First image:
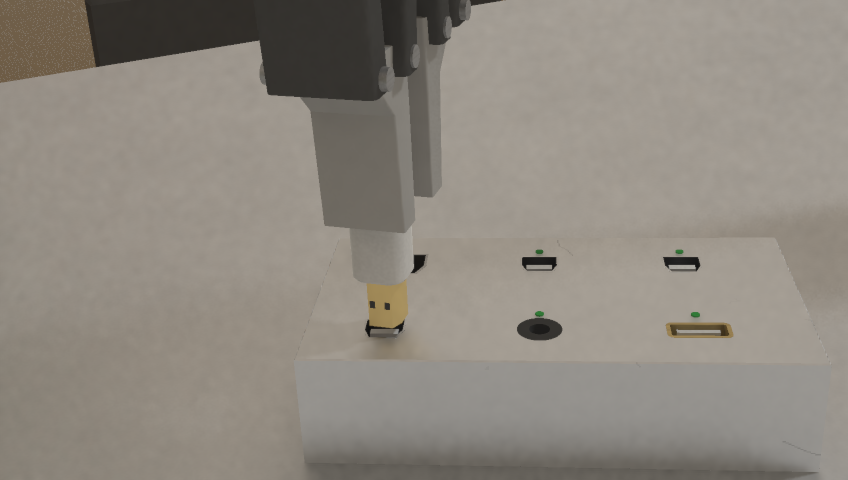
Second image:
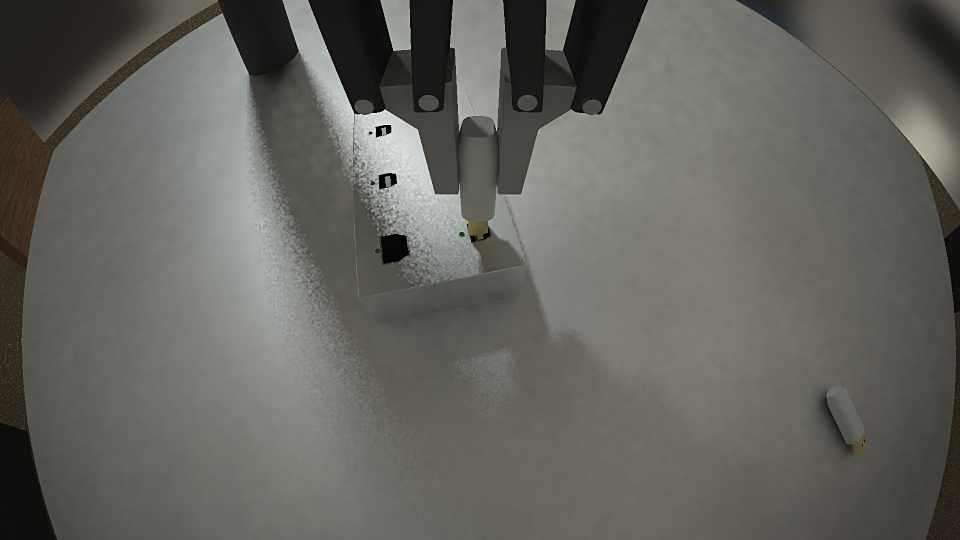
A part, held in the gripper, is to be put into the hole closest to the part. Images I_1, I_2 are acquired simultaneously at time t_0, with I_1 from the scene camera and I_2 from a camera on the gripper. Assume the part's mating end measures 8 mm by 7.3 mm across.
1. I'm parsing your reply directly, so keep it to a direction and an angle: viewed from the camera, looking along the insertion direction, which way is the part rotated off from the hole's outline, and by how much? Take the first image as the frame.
clockwise 13°

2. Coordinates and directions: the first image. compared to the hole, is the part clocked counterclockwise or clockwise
clockwise

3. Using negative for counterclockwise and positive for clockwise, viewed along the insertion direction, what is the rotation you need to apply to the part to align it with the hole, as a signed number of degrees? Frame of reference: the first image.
-13°

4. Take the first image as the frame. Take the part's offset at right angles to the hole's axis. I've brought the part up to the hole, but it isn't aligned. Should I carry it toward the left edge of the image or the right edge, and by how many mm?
The left edge, 0.7 mm

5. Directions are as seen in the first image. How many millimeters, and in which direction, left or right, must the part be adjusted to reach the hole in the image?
0.7 mm, left
